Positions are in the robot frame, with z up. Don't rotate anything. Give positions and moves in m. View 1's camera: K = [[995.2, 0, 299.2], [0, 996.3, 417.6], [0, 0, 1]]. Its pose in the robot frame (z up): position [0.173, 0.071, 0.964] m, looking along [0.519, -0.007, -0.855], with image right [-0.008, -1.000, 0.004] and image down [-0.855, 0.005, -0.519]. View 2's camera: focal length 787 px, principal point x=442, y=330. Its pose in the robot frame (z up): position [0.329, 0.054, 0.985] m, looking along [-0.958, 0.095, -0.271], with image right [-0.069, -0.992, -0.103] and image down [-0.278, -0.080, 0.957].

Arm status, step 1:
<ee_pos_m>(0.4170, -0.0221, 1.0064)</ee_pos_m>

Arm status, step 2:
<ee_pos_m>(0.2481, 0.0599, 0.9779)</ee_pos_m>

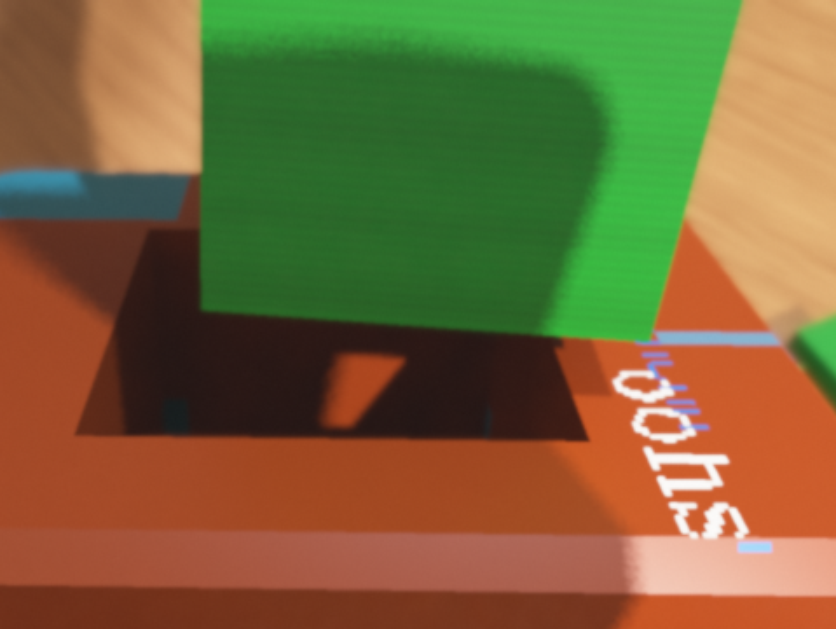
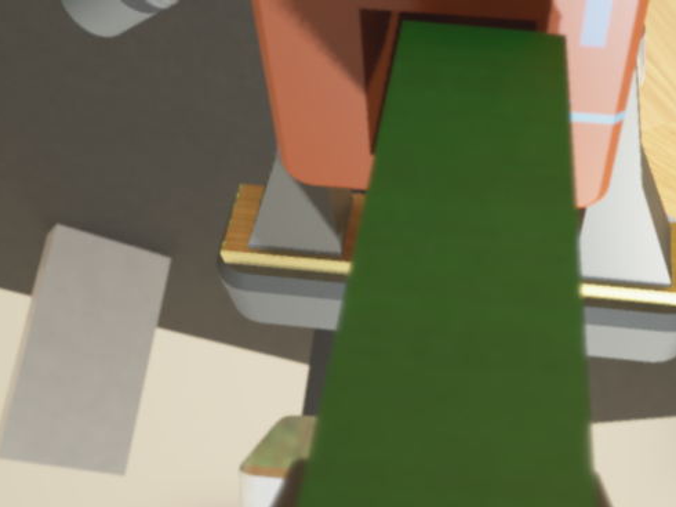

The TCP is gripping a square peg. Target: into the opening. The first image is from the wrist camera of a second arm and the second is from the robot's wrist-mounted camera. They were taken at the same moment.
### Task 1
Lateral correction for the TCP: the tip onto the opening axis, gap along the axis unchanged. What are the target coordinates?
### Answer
(0.2462, 0.0655, 0.9788)
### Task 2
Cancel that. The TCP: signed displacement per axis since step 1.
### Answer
(-0.1689, 0.0820, -0.0285)
